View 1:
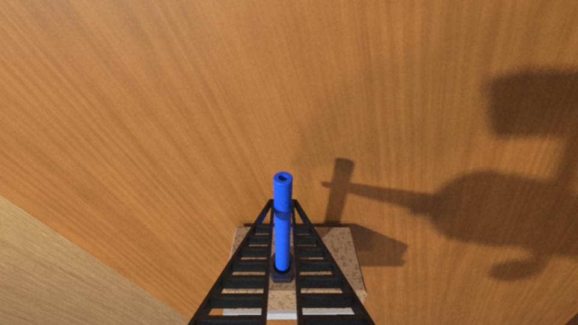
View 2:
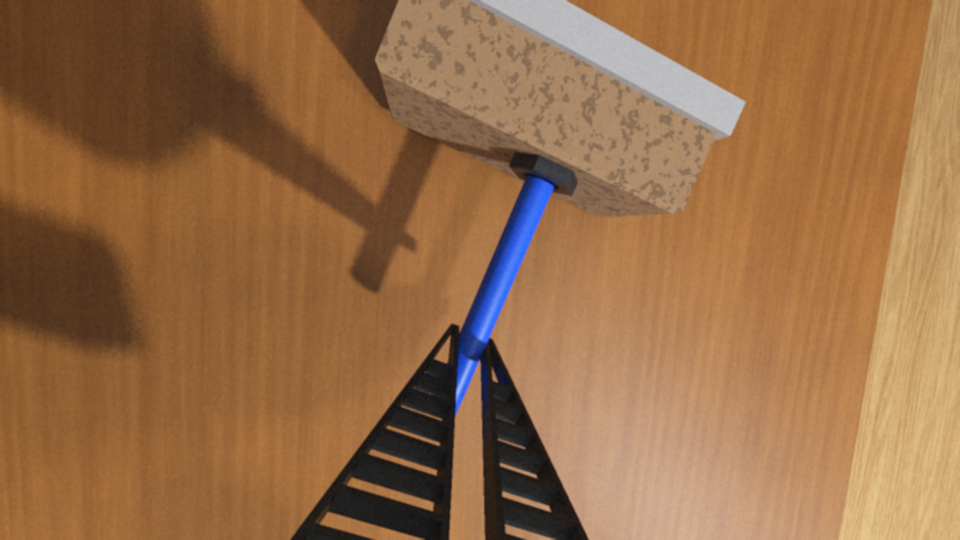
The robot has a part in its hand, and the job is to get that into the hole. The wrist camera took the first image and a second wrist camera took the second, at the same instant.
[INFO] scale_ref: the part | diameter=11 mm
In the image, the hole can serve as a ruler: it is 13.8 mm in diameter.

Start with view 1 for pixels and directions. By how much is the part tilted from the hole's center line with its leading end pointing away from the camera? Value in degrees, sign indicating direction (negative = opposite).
0

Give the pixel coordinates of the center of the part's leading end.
[282, 263]

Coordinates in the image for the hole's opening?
[282, 265]

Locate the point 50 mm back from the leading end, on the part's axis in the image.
[282, 224]

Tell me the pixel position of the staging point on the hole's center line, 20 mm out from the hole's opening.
[282, 251]

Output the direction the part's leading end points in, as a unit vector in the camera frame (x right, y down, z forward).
[-0.02, 0.78, 0.62]

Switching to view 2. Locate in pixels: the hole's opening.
[540, 181]

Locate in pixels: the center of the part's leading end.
[539, 182]

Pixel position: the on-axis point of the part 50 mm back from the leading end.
[486, 306]

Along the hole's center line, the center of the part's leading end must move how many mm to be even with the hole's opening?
0.2 mm

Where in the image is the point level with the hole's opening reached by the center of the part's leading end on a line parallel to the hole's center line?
[540, 182]

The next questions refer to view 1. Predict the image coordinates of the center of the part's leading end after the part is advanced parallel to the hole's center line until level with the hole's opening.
[282, 263]
